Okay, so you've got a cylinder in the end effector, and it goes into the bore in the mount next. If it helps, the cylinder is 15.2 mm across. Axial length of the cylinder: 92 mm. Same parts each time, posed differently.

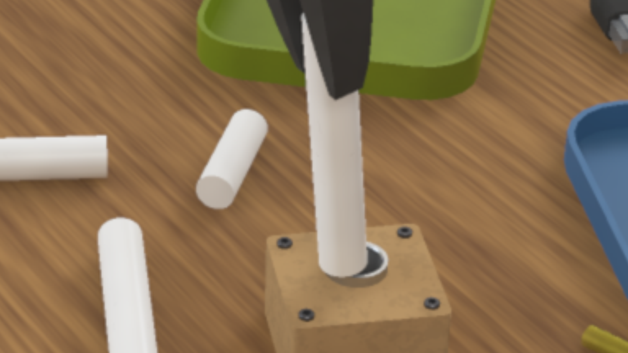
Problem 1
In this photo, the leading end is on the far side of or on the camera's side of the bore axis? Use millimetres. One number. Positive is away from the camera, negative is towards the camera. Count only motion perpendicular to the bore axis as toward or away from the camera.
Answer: -3.0
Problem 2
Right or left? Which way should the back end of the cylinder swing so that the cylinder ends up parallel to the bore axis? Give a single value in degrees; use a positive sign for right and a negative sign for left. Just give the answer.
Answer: +5
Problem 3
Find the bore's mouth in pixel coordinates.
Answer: [356, 258]
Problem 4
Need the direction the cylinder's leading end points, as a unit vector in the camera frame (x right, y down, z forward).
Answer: [0.10, 0.78, 0.62]

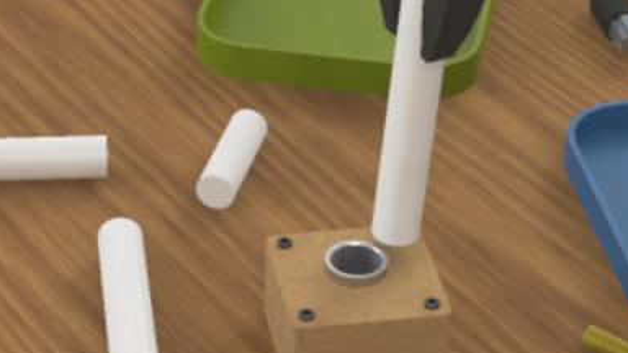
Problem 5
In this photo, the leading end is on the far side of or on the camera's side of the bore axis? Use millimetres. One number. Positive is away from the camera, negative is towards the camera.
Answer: +13.5
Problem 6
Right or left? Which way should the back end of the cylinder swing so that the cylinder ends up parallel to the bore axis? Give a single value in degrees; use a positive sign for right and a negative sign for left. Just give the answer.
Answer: -3
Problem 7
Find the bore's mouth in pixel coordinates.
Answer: [356, 258]
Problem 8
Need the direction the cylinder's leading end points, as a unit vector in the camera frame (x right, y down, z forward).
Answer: [-0.05, 0.81, 0.59]

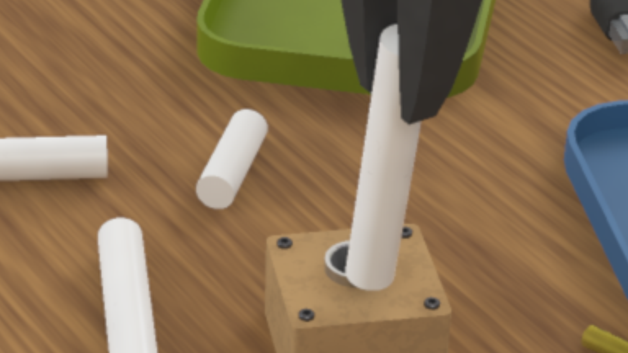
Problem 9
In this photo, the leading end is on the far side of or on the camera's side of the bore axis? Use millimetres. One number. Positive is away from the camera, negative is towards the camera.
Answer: -13.8
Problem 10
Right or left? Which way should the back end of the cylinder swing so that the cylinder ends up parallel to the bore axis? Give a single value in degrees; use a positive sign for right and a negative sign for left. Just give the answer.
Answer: -4
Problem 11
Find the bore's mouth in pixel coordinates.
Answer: [356, 258]
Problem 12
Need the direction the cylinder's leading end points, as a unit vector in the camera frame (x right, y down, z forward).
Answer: [-0.05, 0.72, 0.69]

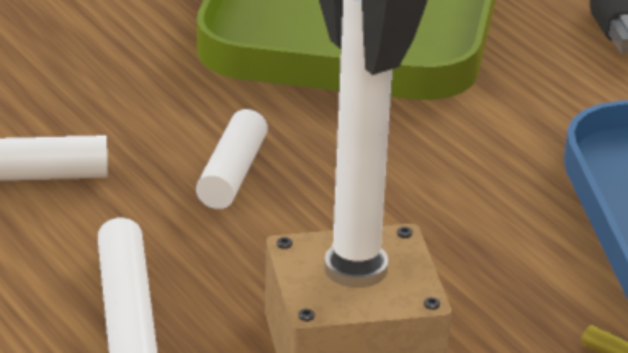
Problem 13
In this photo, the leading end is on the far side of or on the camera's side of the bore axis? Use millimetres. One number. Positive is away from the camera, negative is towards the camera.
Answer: 0.0
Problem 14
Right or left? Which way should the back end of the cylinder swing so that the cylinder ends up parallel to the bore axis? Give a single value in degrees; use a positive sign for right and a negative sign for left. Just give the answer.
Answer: 0
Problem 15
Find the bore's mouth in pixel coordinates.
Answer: [356, 258]
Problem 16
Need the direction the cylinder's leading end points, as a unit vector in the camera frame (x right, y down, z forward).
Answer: [0.01, 0.81, 0.59]

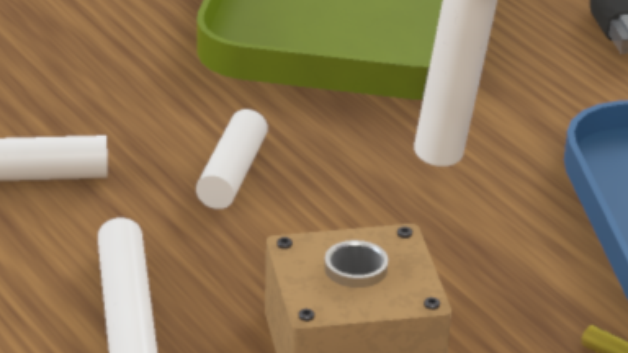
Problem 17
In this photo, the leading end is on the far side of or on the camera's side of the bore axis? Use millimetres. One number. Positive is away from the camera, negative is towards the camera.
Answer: +6.0
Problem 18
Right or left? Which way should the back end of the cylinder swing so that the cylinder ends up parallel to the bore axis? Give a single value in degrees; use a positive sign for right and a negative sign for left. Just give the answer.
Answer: -5
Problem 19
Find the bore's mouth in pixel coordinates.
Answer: [356, 258]
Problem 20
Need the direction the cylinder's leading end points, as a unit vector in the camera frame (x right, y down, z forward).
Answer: [-0.07, 0.70, 0.71]

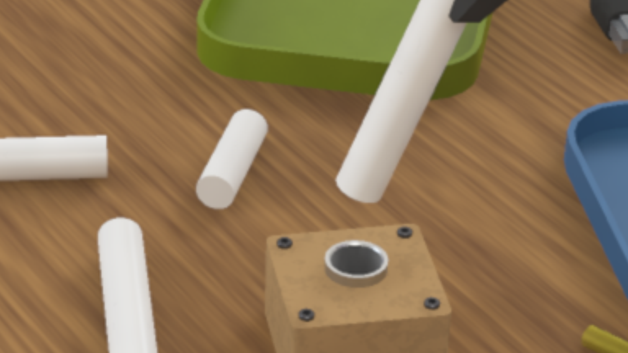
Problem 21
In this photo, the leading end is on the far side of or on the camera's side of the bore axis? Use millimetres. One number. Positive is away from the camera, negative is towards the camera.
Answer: +4.9
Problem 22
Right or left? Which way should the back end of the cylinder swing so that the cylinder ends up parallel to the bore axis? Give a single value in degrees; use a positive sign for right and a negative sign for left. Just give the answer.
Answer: -19
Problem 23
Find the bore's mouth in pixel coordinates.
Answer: [356, 258]
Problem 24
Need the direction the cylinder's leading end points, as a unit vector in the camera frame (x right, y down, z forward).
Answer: [-0.33, 0.76, 0.57]

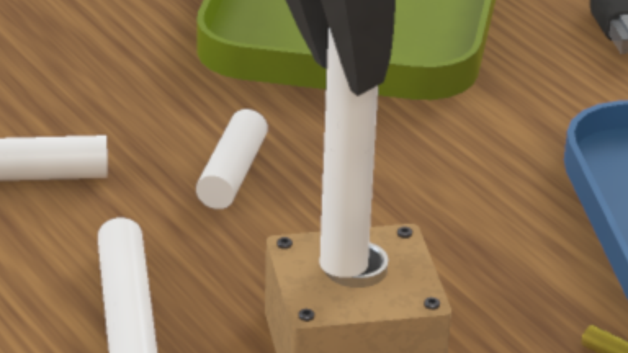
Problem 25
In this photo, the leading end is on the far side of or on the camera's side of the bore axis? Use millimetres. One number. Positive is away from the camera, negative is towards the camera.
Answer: -2.6
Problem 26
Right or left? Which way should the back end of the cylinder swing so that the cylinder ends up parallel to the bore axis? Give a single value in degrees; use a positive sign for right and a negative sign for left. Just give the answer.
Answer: 0
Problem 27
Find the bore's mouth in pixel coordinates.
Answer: [356, 258]
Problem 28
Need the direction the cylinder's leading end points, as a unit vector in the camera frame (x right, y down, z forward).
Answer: [0.01, 0.81, 0.59]

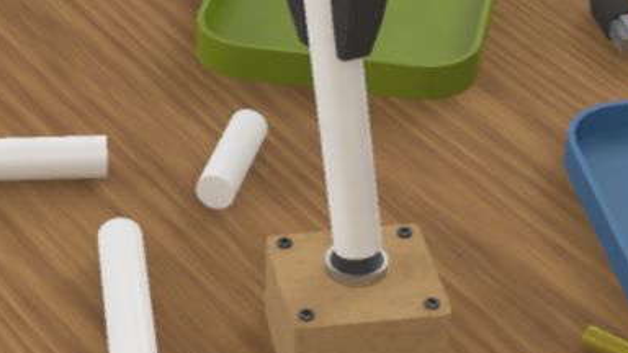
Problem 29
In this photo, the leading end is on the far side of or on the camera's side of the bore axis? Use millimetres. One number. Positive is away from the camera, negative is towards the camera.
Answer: +1.6
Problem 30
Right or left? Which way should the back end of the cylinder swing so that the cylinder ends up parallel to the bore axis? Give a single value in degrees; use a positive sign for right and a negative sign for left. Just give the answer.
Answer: +8
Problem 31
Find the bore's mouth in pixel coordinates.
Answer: [356, 258]
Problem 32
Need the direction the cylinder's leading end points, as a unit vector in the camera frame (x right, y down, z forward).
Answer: [0.14, 0.84, 0.52]
